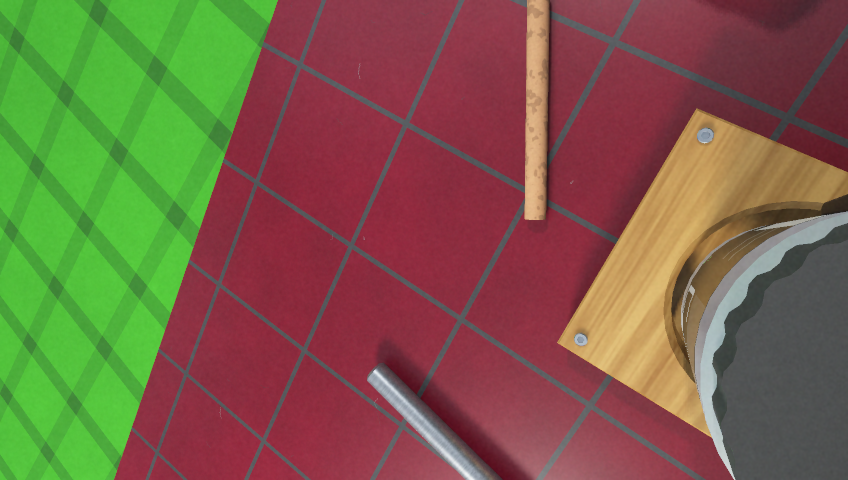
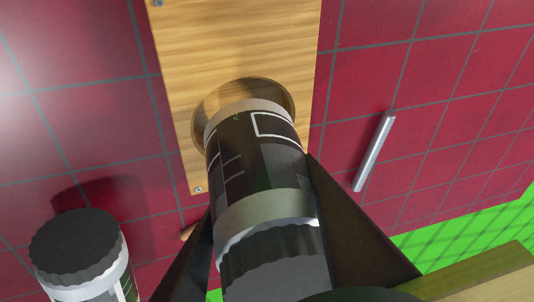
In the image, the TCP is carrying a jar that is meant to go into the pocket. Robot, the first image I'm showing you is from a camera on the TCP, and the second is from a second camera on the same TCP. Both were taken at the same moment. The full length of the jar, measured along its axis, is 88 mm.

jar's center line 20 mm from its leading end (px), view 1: [809, 333]
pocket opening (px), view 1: [790, 316]
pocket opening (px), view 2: [245, 125]
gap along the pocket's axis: 6 mm
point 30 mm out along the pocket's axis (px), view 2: [260, 159]

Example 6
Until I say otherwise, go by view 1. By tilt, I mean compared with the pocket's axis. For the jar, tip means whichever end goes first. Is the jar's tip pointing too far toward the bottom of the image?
Yes

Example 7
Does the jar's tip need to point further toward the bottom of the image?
No
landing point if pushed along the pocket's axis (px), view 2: [245, 127]

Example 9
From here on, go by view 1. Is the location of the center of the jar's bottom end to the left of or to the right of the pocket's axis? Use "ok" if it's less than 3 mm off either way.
ok

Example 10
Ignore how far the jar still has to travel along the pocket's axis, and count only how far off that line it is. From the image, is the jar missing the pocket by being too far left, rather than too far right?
Yes
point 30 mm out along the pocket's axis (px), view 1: [820, 352]

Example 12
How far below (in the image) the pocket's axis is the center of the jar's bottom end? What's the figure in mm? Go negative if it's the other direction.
0
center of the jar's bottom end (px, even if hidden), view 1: [789, 321]
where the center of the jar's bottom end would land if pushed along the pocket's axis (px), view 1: [784, 314]
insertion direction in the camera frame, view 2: [-0.31, -0.63, 0.72]
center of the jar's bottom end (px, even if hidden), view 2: [248, 133]
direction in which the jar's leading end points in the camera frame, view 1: [0.40, 0.01, 0.91]
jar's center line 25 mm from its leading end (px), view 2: [256, 165]
